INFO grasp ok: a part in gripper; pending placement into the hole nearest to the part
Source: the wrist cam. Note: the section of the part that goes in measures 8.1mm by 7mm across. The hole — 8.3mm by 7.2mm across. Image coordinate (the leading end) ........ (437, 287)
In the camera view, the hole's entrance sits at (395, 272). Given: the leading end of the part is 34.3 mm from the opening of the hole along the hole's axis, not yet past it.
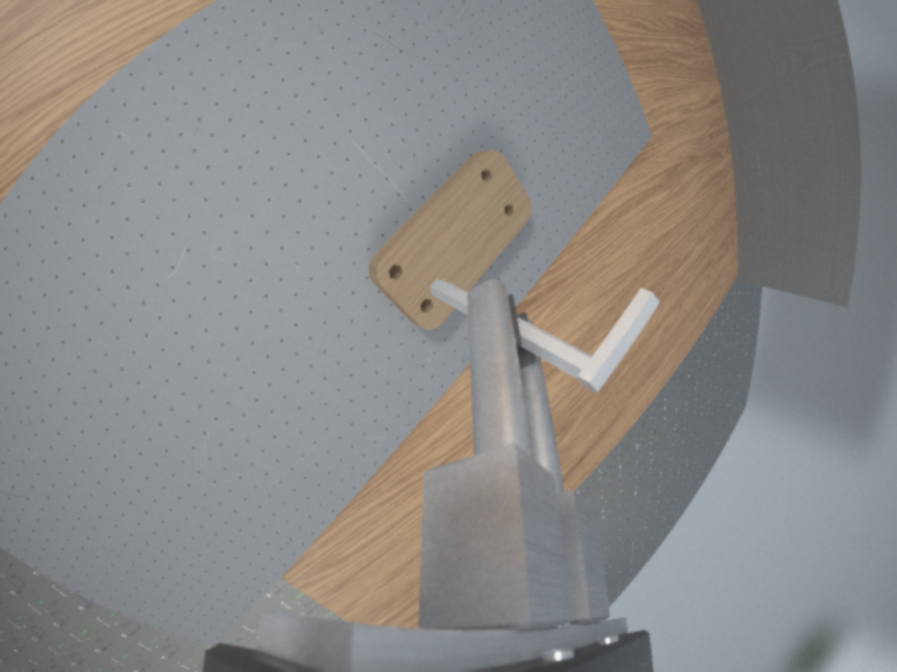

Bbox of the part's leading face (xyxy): [431, 280, 443, 294]
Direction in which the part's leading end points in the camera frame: [-0.55, -0.37, 0.75]
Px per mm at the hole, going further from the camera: 1.8
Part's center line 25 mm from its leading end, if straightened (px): (473, 297)
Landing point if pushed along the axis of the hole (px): (400, 277)
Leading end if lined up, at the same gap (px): (432, 280)
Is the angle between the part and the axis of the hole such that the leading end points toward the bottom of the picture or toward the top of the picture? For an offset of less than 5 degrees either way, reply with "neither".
Up
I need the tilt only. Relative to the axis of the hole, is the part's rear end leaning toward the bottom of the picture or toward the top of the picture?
Down
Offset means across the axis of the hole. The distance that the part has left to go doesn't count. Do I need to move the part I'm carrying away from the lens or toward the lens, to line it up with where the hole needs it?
I need to move it toward the lens.
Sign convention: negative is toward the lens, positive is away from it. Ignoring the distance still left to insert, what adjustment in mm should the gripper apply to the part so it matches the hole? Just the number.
-3
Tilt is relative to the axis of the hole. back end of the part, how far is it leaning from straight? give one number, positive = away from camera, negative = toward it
+1.9°
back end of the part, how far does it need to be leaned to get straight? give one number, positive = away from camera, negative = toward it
-1.9°
